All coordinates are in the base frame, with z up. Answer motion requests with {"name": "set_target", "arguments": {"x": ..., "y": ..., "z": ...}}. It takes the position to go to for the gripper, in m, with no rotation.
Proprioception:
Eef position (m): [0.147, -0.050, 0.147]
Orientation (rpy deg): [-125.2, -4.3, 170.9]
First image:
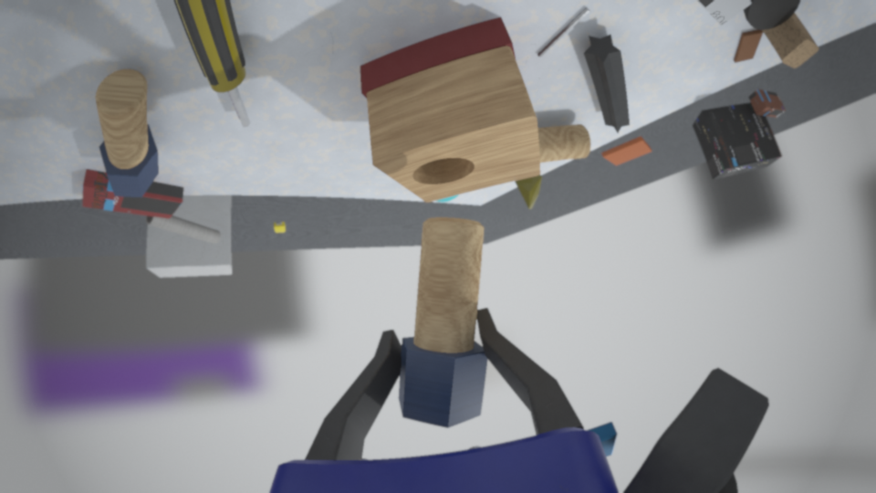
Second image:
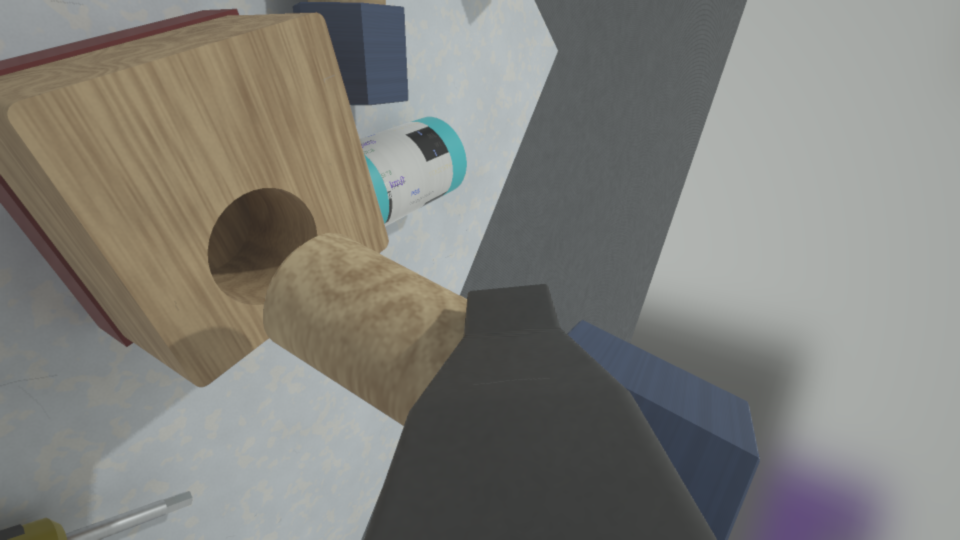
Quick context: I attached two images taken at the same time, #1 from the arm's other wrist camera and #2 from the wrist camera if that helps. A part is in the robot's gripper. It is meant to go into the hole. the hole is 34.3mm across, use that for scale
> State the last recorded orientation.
[-125.2, -4.3, 170.9]
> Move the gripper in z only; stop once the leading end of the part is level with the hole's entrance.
{"name": "set_target", "arguments": {"x": 0.147, "y": -0.050, "z": 0.116}}
